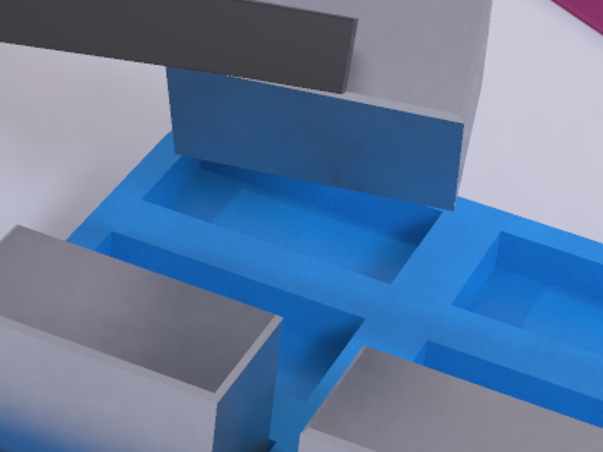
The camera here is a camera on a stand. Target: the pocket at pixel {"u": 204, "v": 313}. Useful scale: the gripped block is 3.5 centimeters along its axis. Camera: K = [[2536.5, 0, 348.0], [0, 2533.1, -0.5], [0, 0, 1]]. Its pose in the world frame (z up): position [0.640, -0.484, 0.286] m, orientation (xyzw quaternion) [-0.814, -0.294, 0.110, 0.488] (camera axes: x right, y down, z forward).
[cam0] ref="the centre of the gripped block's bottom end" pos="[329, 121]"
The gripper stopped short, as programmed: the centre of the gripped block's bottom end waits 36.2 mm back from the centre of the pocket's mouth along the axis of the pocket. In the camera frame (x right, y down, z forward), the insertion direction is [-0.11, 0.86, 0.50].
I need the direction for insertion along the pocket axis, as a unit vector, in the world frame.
[0.00, 0.00, -1.00]

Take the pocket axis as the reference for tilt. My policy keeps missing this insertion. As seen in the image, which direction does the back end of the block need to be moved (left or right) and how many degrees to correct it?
Right, 4 degrees

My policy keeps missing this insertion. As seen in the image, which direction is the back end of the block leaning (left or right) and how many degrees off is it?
Left, 4 degrees

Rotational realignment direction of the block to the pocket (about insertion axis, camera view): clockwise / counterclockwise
clockwise

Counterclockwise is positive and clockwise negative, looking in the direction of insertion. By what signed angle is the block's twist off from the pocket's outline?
+12°

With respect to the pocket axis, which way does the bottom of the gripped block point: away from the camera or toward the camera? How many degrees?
31 degrees away

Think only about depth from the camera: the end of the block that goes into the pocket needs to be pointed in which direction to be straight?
Toward the camera

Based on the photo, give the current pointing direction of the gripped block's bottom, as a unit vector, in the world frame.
[-0.24, 0.46, -0.86]

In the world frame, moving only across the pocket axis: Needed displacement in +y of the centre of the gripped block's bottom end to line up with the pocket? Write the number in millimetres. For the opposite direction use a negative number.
-18.3

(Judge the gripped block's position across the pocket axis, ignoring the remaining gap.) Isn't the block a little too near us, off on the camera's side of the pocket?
No

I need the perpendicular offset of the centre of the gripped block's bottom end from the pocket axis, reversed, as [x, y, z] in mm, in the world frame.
[-9.2, -18.3, 0.0]

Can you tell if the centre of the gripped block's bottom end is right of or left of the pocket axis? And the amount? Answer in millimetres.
17.9 mm right

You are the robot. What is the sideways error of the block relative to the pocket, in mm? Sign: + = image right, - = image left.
+17.9 mm

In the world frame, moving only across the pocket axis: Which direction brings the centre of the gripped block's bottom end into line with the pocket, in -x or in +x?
-x

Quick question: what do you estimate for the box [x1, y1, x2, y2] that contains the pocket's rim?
[40, 230, 365, 402]

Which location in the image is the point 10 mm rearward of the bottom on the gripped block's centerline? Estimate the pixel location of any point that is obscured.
[330, 95]

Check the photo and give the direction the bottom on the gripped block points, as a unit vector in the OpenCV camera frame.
[-0.01, 0.49, 0.87]

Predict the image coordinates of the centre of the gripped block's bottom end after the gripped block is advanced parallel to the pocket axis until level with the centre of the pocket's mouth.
[308, 290]

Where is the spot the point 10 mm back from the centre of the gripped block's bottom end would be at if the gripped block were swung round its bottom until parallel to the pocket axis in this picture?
[335, 72]

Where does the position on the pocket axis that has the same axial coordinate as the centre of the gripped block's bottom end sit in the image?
[221, 142]
